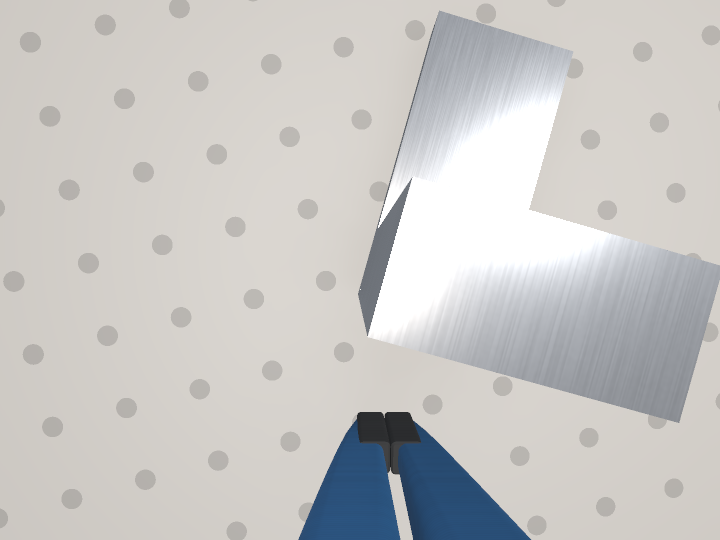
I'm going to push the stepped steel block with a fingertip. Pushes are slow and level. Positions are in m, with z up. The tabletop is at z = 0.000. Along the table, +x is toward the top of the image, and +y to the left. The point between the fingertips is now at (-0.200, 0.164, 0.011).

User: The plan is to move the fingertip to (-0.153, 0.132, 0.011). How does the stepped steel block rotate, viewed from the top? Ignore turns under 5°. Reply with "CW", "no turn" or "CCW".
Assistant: CCW

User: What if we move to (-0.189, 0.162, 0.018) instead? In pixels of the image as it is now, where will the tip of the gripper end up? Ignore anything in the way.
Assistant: (393, 398)
